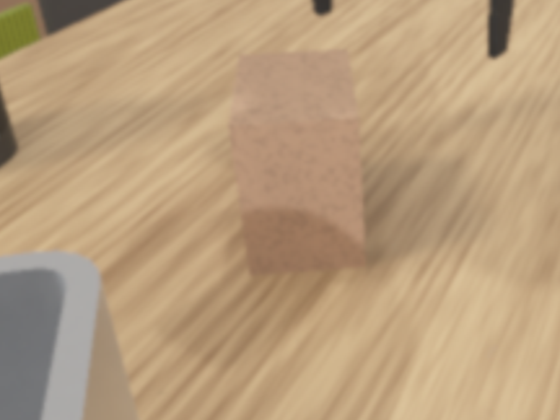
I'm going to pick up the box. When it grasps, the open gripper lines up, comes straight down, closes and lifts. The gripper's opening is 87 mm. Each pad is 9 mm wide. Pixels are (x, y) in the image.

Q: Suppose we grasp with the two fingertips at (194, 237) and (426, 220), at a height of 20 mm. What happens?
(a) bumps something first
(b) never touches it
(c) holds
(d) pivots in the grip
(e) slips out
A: c
